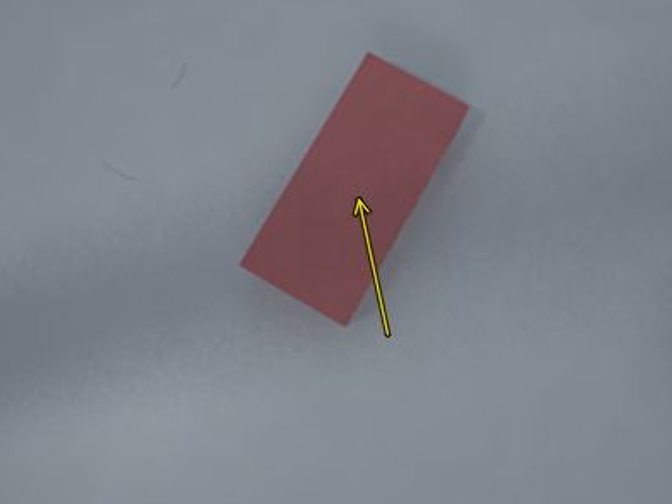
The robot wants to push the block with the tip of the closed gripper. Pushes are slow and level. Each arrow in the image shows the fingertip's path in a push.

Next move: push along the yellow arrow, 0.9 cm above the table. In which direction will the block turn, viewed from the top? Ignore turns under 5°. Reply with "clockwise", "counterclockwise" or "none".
clockwise
